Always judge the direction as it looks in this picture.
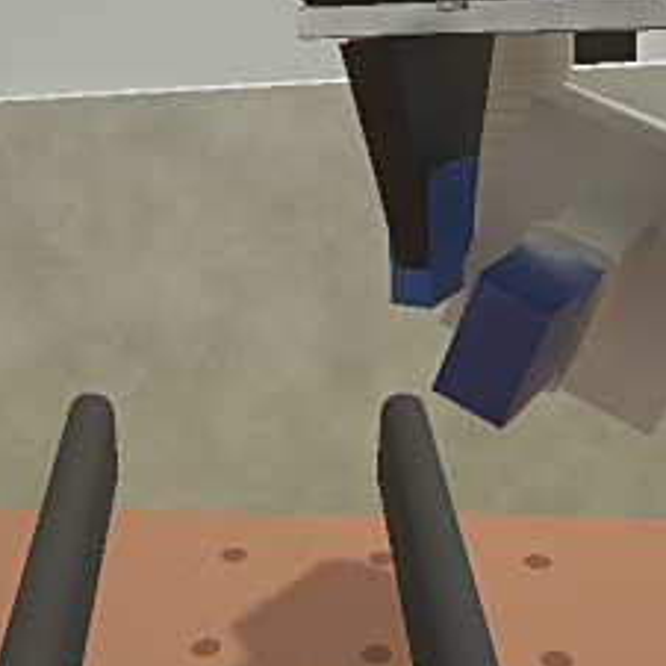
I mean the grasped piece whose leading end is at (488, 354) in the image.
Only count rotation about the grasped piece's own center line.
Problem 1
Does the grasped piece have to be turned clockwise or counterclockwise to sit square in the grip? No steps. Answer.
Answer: Counterclockwise

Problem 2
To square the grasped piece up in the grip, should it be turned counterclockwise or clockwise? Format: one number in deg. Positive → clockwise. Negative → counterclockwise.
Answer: -22
